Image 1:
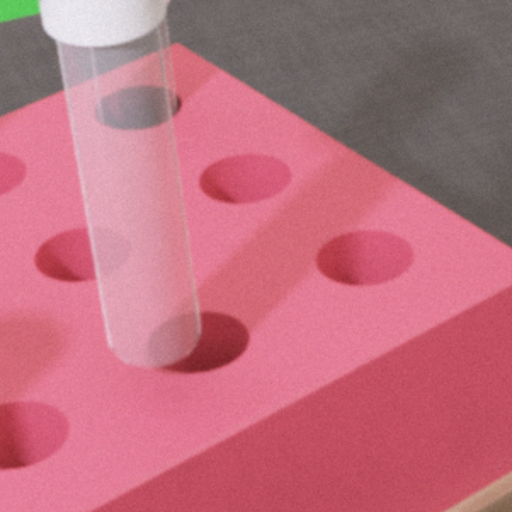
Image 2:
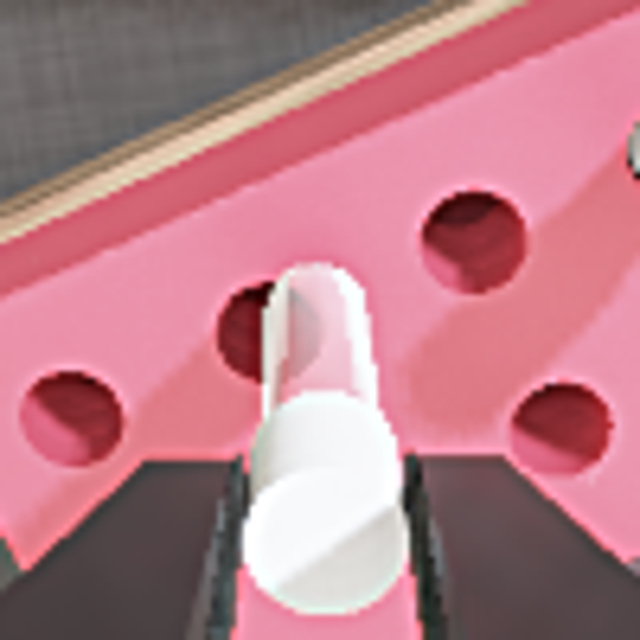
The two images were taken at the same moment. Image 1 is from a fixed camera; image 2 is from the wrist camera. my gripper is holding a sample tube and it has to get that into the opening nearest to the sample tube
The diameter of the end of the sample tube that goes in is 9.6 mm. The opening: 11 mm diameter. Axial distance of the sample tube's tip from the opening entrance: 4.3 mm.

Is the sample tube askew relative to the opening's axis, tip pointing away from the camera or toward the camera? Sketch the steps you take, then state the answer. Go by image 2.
If it were straight, the sample tube would be seen about 19° from end-on
It's seen about 18° from end-on
Its rear end leans 19 - 18 = 1° toward the camera, so its tip points away from the camera
So: away
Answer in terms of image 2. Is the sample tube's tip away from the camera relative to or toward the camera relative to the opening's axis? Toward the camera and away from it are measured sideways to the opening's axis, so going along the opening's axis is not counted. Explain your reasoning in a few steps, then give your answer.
Image 2: tip at (316, 307), opening at (268, 333)
Image 1: tip at (155, 341), opening at (198, 341)
Let g be the gap along the axis, d the offset away from image 2's camera, and s the offset to the right in image 2
s ≈ 4.6 mm
In image 2 it looks -2.9 mm out along the axis: 0.35 g + 0.94 d - 0.03 s = -2.9
In image 1 it looks 0.7 mm out along the axis: 0.81 g + 0.59 d - 0.03 s = 0.7
Solving: g = 4.4 mm, d = -4.6 mm
So: toward
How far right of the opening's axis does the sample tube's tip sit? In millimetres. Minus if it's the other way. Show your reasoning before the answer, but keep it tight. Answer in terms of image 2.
Tip at (316, 307), opening at (268, 333)
Gap along the axis ≈ 4.3 mm
Pushed straight in, it lands at (316, 293)
Its miss has a component of 45.6 px right
Scale that way ≈ 9.91 px/mm
Offset = 45.6 / 9.91 = 4.6 mm
So: +4.6
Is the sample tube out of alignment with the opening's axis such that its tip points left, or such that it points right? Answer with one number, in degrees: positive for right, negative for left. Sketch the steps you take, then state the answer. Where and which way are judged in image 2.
Tip at (316, 307)
50 mm back along its center line: (325, 521)
If it were straight, that would be at (315, 538)
The difference has a component of 9.9 px right
At about 13.94 px/mm, that's 9.9 / 13.94 = 0.7 mm
Its rear end leans asin(0.7 / 50) = 1° that way, so its tip points left
So: -1
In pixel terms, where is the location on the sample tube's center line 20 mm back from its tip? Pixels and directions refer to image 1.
(130, 181)
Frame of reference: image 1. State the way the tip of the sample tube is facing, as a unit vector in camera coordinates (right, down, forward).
[0.06, 0.82, 0.57]
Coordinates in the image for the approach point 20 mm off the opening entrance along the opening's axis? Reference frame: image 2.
(263, 410)
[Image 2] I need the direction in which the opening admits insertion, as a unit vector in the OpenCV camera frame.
[0.00, -0.24, 0.97]
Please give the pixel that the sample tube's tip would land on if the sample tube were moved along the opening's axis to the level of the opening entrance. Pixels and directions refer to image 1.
(160, 374)
